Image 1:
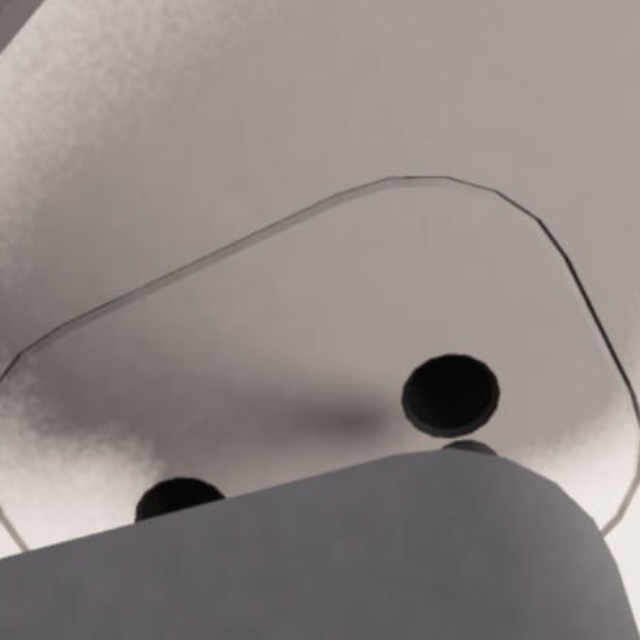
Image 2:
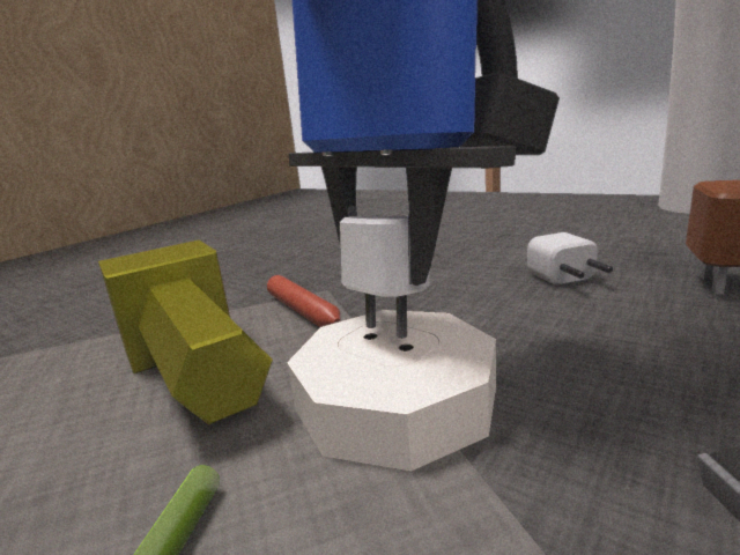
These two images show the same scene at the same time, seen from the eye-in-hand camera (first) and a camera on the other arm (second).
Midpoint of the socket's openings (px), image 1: [315, 457]
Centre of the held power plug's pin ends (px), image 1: [314, 507]
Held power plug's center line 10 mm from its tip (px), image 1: [303, 613]
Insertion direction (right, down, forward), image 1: [-0.04, -0.33, 0.94]
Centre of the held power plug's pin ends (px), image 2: [385, 332]
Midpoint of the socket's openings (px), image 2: [387, 341]
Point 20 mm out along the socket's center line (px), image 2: [383, 297]
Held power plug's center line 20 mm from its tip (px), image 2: [385, 284]
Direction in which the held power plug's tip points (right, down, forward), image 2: [0.02, 0.98, 0.18]
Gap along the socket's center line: 4 mm
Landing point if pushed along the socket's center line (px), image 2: [386, 341]
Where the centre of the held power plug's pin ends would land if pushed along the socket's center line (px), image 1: [309, 462]

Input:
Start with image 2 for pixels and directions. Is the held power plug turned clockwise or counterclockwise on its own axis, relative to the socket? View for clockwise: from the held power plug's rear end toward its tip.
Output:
Clockwise

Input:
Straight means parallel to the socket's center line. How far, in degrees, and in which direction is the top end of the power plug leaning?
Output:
4.0° to the right

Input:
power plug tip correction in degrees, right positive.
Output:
4.0

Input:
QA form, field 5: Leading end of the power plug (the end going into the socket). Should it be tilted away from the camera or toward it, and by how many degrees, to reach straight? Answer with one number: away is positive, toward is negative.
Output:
9.1°

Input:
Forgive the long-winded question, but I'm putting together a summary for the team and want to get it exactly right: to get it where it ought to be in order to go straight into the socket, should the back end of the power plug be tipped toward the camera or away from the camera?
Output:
Toward
